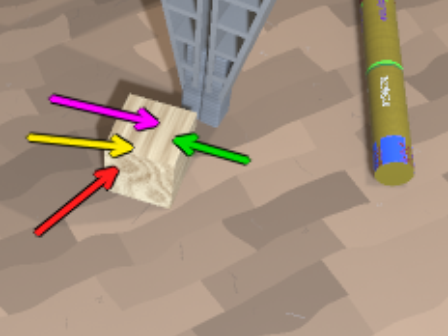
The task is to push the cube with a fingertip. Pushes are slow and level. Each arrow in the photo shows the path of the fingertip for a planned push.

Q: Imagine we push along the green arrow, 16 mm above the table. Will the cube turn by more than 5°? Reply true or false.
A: true
